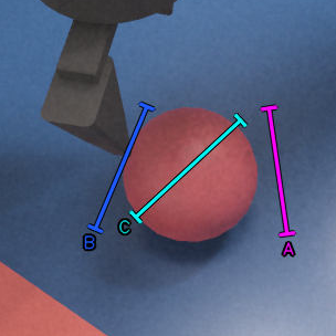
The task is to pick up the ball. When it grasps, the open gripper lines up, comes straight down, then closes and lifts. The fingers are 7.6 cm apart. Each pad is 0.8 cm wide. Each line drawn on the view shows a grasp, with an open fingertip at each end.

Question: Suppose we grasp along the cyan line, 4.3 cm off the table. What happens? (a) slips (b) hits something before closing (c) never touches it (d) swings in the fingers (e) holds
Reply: e
